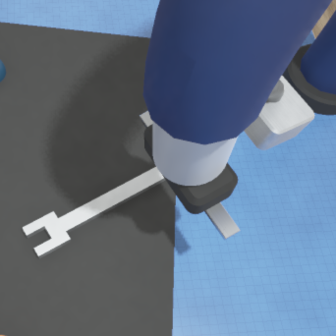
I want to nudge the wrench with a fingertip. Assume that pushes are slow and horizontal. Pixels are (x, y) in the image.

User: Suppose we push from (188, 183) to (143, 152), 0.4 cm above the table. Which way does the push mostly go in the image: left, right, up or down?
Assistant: left

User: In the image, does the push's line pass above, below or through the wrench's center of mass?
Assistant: Above it

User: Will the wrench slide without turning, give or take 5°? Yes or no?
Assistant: No
